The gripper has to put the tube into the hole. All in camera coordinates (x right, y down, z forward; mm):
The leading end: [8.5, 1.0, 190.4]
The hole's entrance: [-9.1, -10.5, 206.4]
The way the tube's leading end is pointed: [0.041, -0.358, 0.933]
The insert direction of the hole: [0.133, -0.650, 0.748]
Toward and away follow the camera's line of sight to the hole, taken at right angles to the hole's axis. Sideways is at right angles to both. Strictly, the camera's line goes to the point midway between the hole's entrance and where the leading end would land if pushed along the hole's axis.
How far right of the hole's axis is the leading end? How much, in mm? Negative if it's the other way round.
20
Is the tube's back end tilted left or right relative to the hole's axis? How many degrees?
right, 2°
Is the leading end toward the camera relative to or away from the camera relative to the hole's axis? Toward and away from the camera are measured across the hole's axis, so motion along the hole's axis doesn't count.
toward
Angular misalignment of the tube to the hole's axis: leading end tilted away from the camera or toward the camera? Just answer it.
away
